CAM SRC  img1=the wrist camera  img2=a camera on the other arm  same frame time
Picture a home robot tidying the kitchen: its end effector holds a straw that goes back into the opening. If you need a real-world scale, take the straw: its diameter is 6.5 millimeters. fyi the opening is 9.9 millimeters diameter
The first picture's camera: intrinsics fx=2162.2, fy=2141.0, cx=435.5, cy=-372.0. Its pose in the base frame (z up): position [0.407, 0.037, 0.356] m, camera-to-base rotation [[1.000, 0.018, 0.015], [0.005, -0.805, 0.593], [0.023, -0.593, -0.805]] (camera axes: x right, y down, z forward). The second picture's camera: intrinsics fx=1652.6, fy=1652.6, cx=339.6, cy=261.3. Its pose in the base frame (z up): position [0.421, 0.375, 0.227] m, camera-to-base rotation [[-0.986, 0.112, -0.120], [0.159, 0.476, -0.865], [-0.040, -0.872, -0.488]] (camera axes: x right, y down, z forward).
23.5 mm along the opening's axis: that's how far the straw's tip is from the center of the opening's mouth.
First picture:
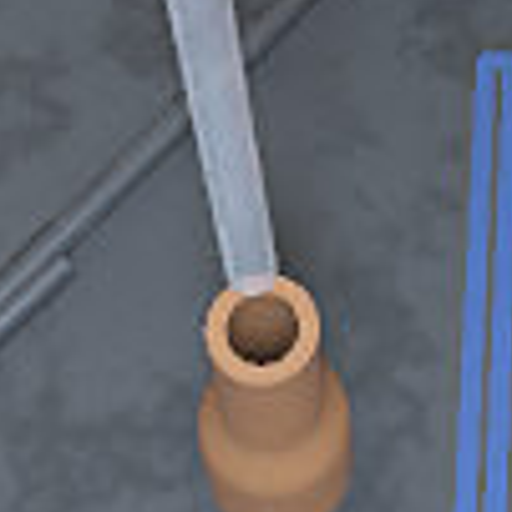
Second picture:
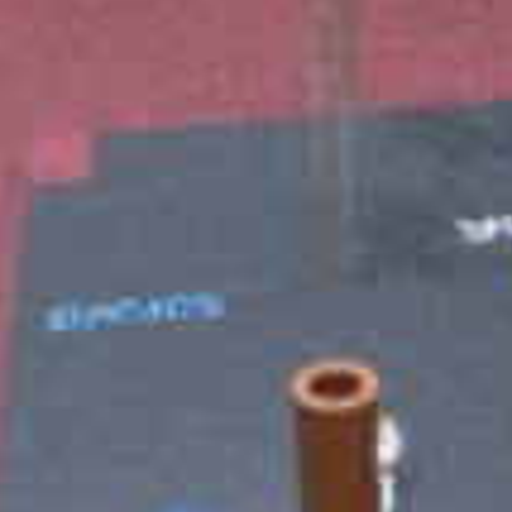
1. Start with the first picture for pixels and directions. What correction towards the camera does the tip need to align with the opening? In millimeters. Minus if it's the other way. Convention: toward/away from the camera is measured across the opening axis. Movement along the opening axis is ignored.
-0.4
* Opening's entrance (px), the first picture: [262, 328]
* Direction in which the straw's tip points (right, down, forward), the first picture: [0.01, 0.63, 0.78]
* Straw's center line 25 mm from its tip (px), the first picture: [235, 186]
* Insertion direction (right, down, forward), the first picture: [-0.02, 0.59, 0.80]
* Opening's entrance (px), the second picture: [335, 385]
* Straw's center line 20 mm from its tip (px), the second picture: [330, 163]

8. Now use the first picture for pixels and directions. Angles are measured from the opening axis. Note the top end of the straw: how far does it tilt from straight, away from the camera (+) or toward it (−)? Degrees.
3°

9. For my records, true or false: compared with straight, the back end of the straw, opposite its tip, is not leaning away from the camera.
False
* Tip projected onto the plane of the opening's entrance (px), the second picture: [336, 383]
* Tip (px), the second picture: [330, 267]
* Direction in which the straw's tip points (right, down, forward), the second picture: [0.00, 0.85, 0.52]
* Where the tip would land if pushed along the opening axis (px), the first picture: [259, 332]
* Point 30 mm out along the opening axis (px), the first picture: [252, 249]
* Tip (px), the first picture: [251, 271]
